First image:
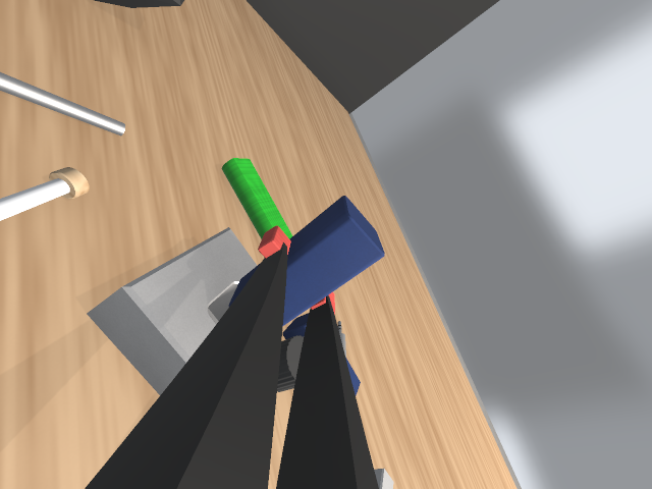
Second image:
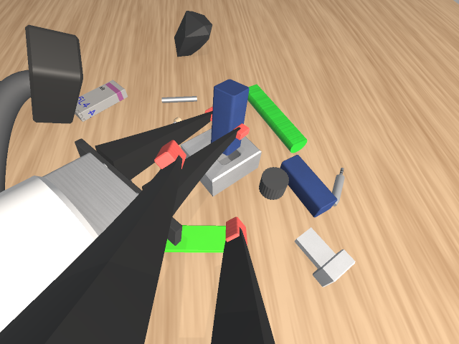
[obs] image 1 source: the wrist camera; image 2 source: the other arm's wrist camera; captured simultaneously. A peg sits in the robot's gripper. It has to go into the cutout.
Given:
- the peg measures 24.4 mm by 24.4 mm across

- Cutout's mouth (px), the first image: [238, 313]
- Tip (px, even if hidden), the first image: [253, 307]
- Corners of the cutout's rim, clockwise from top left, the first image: [206, 308], [237, 280], [265, 317], [239, 351]
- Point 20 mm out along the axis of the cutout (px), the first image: [266, 300]
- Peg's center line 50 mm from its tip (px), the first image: [332, 247]
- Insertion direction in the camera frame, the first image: [-0.79, 0.42, 0.44]
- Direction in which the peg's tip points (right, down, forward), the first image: [-0.76, 0.58, 0.30]
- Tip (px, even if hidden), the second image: [225, 146]
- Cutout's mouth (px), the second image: [225, 152]
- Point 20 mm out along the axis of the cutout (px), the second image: [225, 140]
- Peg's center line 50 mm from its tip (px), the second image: [229, 104]
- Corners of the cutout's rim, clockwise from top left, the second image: [209, 150], [227, 139], [241, 154], [223, 165]
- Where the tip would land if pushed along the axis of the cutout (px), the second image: [225, 152]
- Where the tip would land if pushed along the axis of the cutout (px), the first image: [238, 314]

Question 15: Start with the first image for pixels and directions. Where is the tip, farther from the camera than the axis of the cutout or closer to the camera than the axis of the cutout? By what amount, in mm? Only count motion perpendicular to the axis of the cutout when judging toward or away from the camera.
Closer, 0.1 mm

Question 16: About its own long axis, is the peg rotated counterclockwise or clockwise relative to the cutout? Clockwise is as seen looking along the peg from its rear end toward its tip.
Counterclockwise

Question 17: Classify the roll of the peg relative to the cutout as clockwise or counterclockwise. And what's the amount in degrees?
Counterclockwise, 14°

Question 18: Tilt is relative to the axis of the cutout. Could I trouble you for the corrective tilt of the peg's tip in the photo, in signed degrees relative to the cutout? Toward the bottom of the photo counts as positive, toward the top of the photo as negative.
-10°

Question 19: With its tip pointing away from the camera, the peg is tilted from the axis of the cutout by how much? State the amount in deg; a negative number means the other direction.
-7

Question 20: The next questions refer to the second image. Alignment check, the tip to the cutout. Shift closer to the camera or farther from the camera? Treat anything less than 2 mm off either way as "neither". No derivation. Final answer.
neither
